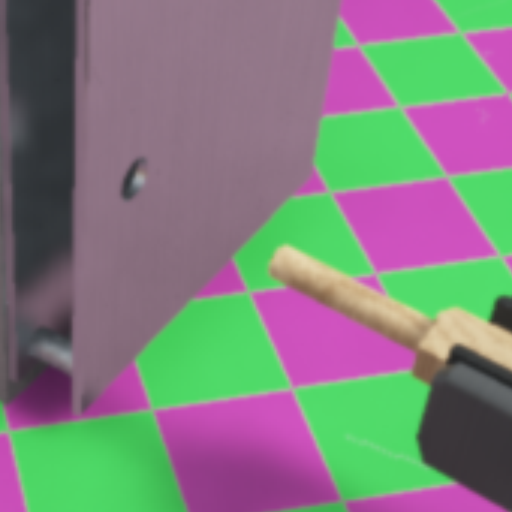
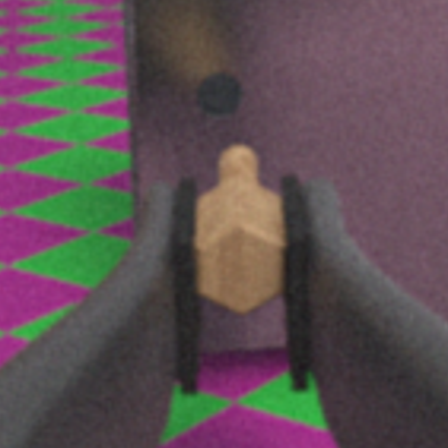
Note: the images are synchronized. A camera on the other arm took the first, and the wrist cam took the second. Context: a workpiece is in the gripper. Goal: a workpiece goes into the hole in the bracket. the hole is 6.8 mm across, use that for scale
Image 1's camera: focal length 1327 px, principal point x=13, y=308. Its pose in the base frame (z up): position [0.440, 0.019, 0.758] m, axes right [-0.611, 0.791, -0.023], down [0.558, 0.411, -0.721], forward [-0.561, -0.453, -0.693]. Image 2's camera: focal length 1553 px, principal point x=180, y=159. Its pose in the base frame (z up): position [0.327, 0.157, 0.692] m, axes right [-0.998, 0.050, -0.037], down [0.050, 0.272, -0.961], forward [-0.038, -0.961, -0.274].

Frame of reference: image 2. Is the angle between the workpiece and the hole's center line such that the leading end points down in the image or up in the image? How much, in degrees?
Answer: 0°
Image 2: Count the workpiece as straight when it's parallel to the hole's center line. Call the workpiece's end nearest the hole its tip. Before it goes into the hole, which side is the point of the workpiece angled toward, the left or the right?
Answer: It's angled toward the right.
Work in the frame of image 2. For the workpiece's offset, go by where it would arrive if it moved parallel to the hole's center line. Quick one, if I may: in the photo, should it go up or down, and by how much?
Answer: Up, 4 mm
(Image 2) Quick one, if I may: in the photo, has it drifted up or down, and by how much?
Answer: Down, 4 mm
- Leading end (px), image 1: x=276, y=260
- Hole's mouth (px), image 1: x=134, y=179
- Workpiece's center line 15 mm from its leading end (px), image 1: x=372, y=309
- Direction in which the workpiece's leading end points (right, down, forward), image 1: [-0.74, -0.45, 0.50]
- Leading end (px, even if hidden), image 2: x=238, y=163
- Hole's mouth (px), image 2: x=219, y=95
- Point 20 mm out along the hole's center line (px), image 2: x=231, y=130
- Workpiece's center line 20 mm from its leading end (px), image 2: x=239, y=209
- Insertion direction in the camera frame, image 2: [-0.05, -0.27, 0.96]
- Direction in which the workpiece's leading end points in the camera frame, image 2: [0.03, -0.27, 0.96]
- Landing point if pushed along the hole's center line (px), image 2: x=224, y=119
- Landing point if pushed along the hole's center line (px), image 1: x=135, y=197
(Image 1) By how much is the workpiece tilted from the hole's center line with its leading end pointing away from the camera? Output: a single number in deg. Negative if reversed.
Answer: 3
